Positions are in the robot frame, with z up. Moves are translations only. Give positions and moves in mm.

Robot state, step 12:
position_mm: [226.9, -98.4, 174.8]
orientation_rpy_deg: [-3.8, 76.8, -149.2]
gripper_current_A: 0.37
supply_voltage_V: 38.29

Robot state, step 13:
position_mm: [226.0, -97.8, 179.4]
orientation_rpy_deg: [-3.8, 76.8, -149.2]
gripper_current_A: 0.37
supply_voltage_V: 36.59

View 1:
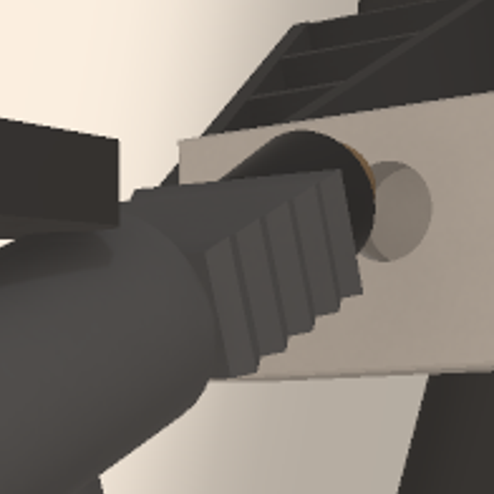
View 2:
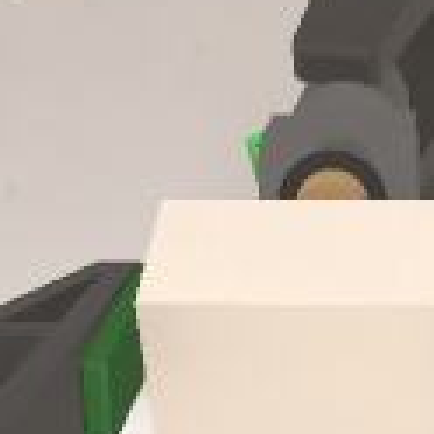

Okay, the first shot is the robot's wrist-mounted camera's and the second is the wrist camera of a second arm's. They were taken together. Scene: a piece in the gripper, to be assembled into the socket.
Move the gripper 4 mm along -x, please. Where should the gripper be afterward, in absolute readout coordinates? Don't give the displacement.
[222.0, -97.8, 179.4]
